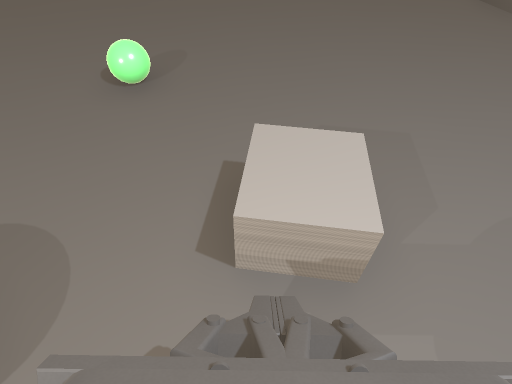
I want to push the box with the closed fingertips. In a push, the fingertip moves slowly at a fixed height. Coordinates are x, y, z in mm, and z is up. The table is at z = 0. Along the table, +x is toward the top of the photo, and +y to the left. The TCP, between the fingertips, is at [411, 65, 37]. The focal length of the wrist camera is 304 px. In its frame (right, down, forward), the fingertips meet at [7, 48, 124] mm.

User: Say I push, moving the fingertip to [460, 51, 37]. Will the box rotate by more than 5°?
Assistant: No.
